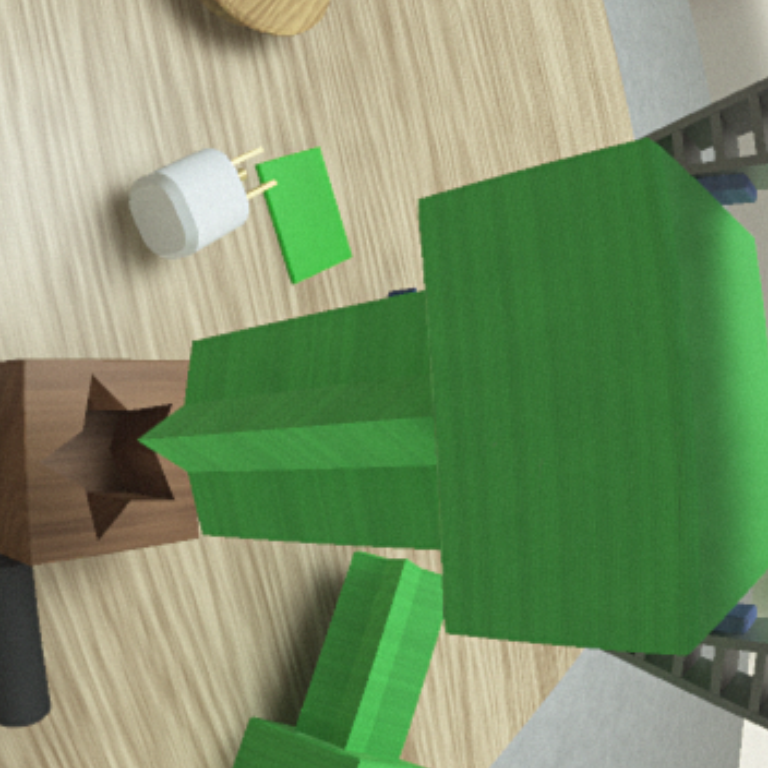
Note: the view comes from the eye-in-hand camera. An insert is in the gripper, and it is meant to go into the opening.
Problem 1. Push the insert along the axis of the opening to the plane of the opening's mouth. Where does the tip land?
(110, 431)

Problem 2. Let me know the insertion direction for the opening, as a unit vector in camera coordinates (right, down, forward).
[-0.72, 0.00, 0.69]

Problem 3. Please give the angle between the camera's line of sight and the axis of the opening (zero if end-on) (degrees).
32°

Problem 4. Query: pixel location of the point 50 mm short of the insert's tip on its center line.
(397, 423)

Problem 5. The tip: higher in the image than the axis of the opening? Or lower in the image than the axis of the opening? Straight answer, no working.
Higher

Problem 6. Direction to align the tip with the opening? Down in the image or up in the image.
Down

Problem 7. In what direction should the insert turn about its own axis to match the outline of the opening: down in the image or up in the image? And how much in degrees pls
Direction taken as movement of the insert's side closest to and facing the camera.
Down, 1°

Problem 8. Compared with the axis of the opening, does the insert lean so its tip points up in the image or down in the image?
Down

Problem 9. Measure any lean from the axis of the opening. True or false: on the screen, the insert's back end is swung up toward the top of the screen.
True

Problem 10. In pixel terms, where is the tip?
(217, 437)

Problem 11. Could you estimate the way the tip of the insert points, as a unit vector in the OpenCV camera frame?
[-0.72, 0.08, 0.69]

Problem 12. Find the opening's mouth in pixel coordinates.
(117, 456)

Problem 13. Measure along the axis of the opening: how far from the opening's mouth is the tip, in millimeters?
45.9 mm

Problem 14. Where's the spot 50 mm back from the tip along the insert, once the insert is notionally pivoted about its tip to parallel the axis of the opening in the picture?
(398, 445)

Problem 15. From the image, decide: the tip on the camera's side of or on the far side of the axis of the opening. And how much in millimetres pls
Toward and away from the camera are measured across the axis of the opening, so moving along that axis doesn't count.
Camera's side, 2.9 mm

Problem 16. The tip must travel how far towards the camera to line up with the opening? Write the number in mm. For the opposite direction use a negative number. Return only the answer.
-2.9

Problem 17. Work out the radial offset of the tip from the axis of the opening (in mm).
7.2 mm
